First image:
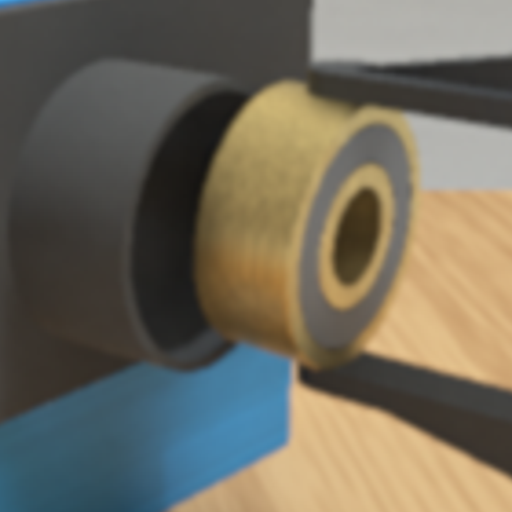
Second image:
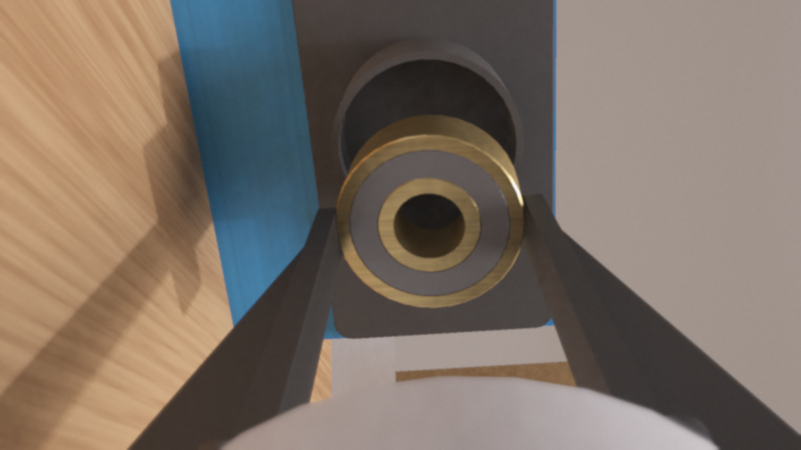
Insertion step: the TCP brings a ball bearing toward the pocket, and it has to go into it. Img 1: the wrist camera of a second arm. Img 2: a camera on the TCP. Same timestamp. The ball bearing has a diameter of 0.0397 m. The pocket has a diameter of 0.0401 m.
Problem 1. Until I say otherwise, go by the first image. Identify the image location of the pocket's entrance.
(212, 225)
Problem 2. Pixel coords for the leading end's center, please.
(268, 212)
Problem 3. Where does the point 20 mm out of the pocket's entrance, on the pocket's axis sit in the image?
(332, 253)
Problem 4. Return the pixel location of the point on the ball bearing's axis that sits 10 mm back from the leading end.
(328, 228)
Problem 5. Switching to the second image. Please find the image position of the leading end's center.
(431, 199)
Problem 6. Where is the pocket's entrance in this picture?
(427, 149)
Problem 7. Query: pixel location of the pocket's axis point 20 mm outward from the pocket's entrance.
(429, 177)
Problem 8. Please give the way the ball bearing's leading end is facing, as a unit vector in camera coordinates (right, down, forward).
[0.07, -0.41, 0.91]
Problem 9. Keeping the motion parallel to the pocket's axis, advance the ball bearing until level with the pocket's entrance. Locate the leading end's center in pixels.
(431, 195)
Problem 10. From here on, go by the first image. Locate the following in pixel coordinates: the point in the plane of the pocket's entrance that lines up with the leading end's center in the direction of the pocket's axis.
(255, 209)
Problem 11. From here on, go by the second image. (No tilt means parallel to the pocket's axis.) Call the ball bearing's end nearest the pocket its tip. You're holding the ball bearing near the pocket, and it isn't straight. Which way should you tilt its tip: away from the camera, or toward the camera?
away
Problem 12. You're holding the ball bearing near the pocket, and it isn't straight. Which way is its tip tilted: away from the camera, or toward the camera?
toward
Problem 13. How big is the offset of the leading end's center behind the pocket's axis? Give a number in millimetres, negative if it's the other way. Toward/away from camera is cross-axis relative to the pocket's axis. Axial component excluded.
11
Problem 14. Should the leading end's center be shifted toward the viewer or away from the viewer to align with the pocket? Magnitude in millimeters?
11 mm toward
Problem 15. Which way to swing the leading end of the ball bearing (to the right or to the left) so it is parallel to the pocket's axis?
Left
